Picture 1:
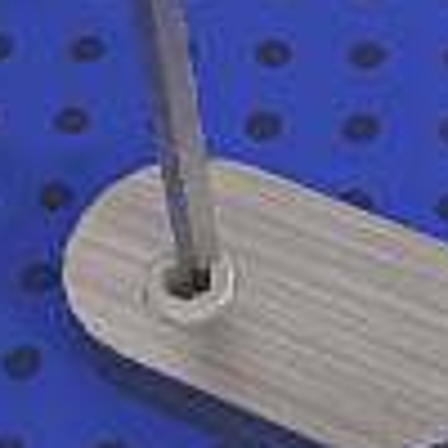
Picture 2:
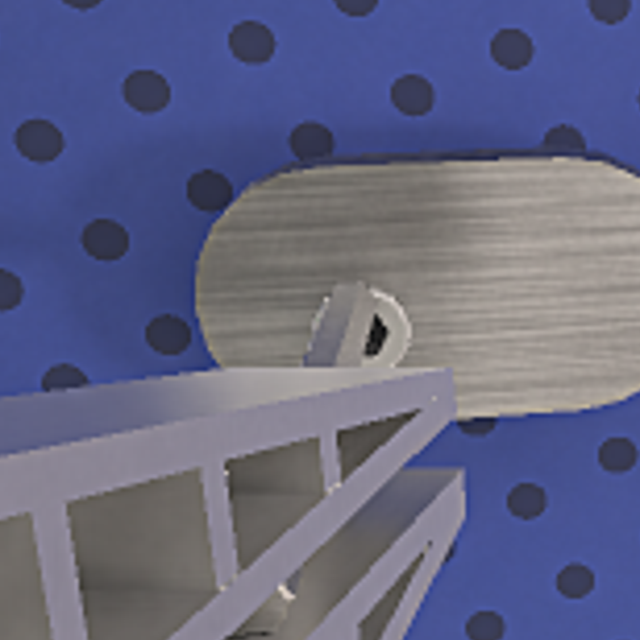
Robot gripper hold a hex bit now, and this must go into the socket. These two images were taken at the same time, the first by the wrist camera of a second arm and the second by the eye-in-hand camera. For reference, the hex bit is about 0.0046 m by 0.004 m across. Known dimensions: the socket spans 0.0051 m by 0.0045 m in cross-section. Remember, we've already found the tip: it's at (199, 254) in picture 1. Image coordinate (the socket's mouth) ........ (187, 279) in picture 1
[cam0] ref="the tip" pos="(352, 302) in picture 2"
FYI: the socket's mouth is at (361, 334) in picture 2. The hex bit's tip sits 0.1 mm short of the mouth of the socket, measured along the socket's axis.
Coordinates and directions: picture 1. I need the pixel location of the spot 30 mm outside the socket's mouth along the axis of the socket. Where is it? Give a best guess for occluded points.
(149, 71)

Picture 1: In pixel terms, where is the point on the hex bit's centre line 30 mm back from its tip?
(163, 45)

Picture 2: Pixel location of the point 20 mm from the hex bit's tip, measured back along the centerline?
(334, 354)

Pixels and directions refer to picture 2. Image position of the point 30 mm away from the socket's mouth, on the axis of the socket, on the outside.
(333, 421)

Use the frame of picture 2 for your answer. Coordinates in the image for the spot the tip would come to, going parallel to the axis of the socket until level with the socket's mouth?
(352, 302)

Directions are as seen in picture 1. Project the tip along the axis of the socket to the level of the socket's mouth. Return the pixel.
(199, 254)

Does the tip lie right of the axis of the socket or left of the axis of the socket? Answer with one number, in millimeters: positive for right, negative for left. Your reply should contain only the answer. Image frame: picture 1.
1.6

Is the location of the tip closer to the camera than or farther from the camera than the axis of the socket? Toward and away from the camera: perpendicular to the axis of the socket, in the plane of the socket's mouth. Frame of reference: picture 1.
Farther

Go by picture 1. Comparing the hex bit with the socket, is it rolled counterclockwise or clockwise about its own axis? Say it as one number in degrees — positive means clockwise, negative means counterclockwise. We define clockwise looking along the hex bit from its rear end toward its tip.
0
